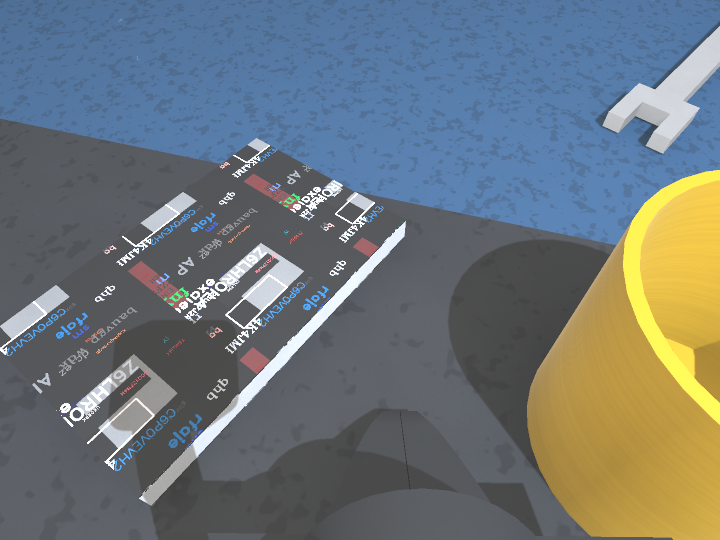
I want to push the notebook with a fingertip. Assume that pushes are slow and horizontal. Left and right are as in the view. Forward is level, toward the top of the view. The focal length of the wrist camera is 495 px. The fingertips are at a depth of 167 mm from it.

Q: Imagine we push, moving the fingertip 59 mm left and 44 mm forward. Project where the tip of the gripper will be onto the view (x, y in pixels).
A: [243, 306]

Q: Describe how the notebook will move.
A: It slides along with almost no turn.
